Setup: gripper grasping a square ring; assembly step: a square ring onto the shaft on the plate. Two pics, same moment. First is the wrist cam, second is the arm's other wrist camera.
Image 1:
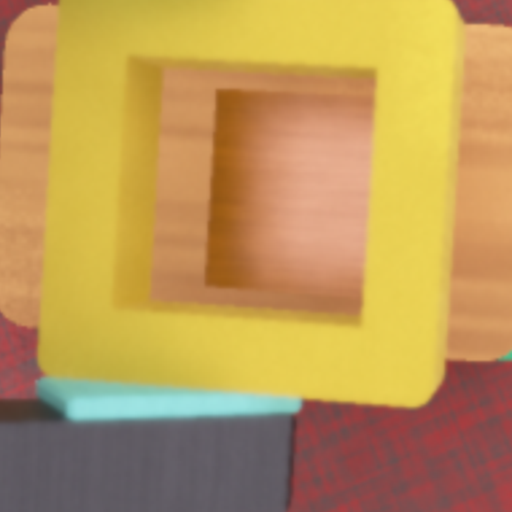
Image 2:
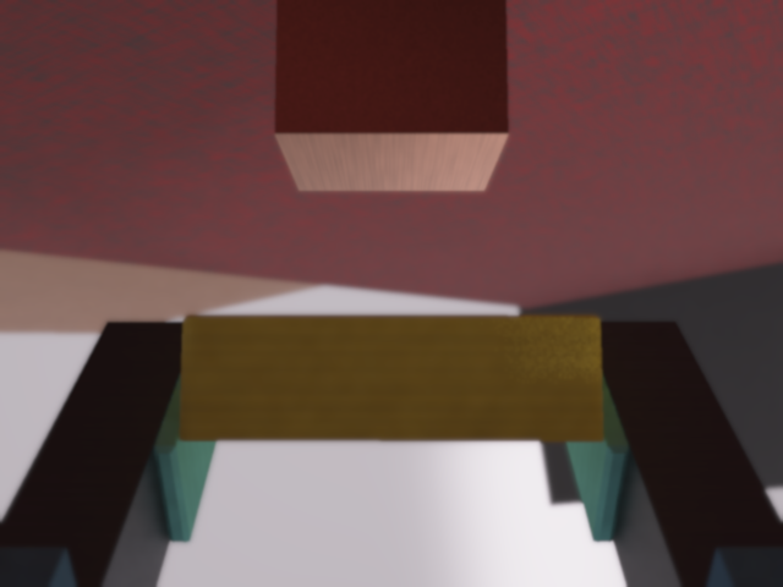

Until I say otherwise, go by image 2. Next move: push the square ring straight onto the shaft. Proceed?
Yes. It's lined up and straight, so slide it straight on.
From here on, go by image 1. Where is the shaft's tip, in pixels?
[307, 193]
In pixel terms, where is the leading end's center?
[270, 191]
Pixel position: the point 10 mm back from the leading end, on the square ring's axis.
[246, 189]
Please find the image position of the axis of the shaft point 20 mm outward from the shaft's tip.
[269, 191]
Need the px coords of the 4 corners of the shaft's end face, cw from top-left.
[216, 88], [413, 98], [400, 300], [204, 286]
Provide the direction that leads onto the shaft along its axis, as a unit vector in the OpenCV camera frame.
[0.11, 0.00, 0.99]
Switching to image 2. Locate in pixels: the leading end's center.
[391, 332]
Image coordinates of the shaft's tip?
[391, 165]
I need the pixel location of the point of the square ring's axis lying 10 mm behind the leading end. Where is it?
[391, 421]
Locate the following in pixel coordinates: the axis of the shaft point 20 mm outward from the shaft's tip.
[391, 337]
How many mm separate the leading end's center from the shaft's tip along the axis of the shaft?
19 mm
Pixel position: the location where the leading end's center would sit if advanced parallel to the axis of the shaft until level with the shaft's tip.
[391, 165]
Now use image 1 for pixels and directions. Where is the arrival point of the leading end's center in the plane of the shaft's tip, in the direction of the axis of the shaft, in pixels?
[307, 193]
